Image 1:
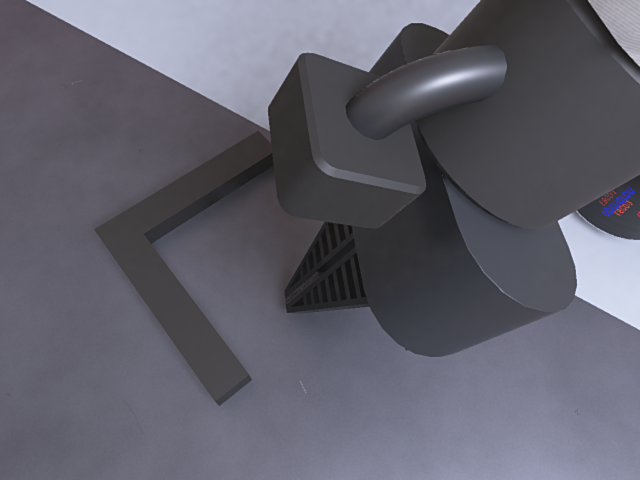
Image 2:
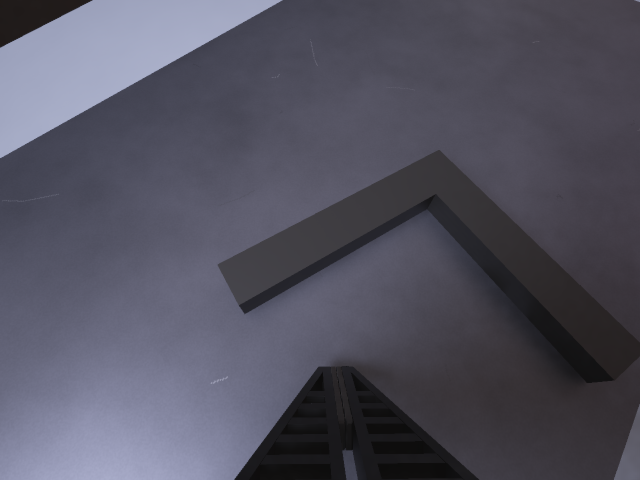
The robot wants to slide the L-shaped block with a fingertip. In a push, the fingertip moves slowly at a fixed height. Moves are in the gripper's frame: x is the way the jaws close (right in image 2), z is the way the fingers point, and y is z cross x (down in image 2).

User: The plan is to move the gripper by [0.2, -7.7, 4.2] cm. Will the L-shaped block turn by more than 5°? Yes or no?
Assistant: Yes
